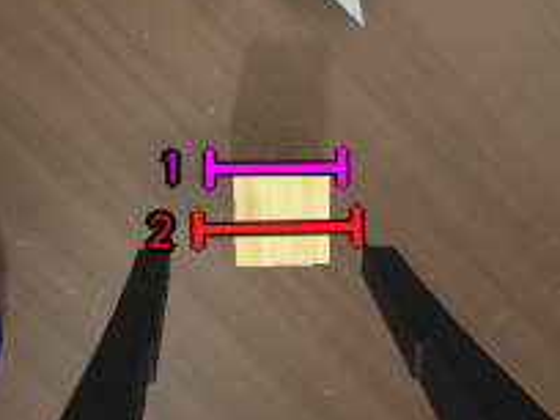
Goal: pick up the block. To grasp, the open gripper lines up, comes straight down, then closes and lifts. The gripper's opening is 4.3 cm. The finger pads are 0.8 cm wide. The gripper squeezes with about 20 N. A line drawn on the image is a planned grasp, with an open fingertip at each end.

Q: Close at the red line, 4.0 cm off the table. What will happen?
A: The fingers miss it, and close on air.
